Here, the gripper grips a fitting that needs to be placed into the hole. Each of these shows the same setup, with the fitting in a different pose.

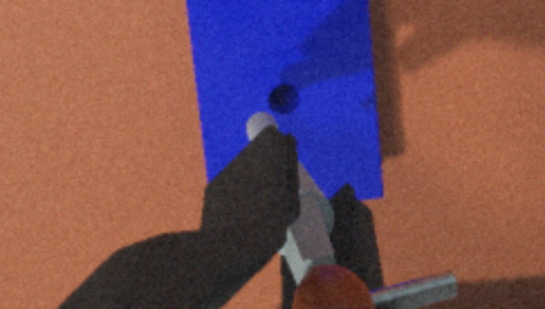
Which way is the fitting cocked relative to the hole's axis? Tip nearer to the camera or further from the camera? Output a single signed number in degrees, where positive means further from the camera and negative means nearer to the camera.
-3
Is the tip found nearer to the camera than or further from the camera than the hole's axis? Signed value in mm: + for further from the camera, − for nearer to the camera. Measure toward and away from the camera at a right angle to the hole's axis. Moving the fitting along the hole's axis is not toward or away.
-1.1

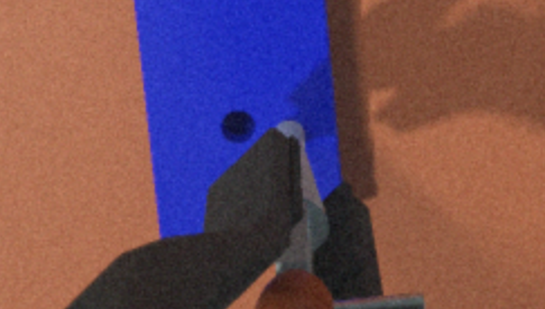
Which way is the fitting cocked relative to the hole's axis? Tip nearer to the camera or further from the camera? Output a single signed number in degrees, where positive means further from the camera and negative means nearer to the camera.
-4
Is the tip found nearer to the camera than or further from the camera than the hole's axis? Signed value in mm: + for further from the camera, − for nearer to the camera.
0.2

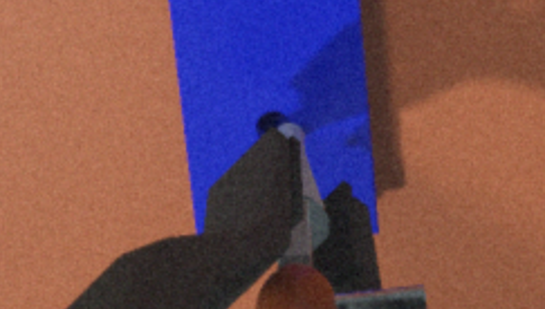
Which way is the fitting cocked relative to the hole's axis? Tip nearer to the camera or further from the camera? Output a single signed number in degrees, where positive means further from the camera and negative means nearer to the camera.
1
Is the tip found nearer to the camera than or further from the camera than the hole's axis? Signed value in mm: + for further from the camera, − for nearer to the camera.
0.4

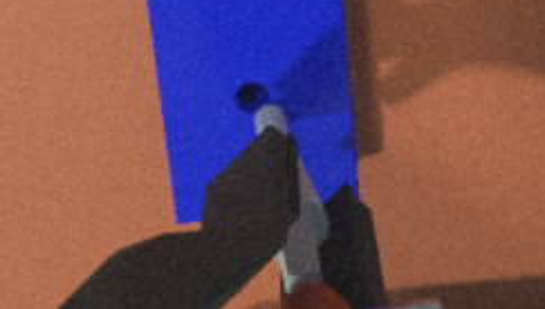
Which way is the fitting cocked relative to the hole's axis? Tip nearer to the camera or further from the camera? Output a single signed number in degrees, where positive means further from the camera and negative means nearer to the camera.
-5
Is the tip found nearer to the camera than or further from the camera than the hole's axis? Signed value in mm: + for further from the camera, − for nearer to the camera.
2.9

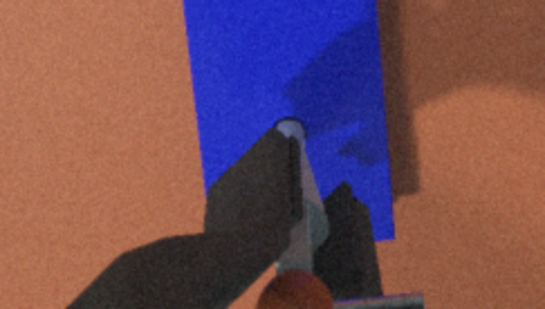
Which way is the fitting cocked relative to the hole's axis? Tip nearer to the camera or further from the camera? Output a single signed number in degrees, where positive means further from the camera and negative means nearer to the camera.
0
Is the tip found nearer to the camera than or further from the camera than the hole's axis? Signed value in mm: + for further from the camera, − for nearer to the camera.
0.0

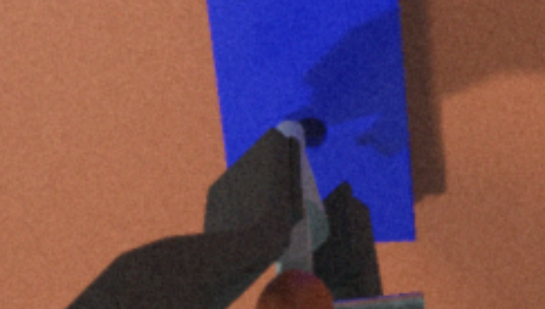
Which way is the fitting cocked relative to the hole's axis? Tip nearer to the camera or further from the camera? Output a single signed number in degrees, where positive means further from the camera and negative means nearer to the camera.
4
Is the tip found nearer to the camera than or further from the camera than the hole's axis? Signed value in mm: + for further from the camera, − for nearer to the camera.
-0.3

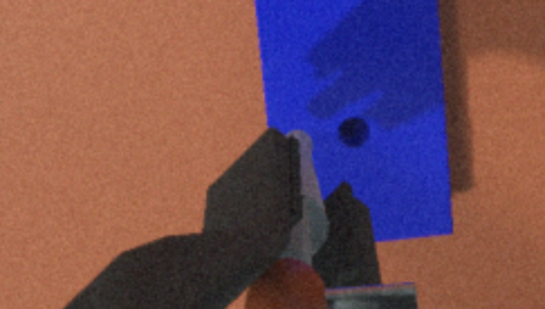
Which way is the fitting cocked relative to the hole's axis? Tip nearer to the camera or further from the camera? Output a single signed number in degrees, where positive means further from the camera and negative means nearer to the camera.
5
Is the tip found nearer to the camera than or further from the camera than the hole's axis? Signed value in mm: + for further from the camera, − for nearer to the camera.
-3.0

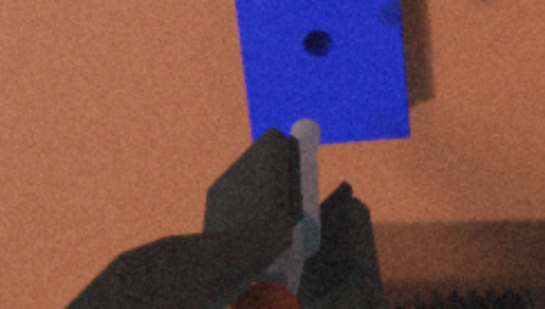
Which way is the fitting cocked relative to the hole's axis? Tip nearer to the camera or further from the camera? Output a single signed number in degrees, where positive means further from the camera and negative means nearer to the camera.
1
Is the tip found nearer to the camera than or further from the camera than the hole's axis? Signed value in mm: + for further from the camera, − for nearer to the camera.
1.8
